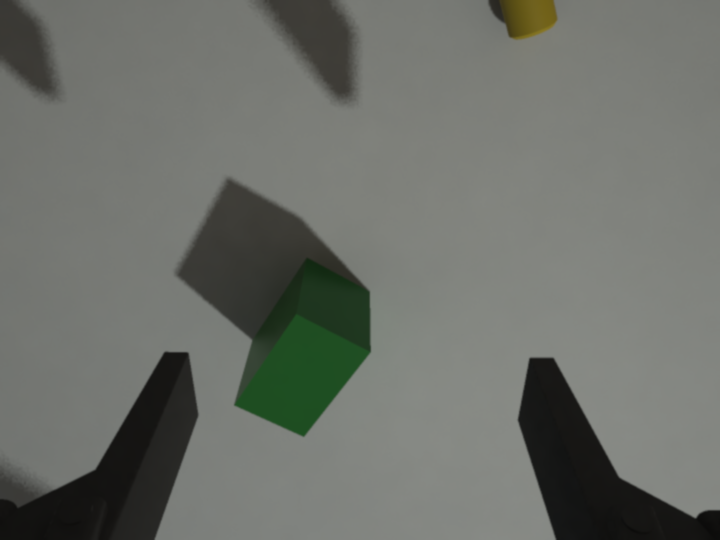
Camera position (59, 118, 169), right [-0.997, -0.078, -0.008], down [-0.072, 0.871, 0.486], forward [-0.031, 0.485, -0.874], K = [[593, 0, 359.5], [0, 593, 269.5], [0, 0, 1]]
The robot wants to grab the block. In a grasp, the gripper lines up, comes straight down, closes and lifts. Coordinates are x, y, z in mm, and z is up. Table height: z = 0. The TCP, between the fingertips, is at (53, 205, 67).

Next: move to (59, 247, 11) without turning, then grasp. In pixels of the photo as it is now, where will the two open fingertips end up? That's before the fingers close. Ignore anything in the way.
(225, 372) and (439, 375)

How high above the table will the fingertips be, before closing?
11 mm

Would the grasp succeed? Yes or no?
Yes

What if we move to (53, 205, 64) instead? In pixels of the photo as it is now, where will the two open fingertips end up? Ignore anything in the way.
(197, 376) and (519, 380)

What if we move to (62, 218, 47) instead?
(182, 372) and (460, 376)

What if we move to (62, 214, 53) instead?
(175, 374) and (467, 378)

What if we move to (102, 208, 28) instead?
(54, 293) and (316, 297)

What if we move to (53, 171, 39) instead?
(215, 196) and (525, 200)

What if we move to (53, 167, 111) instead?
(88, 380) and (667, 389)

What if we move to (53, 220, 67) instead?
(197, 436) and (509, 441)
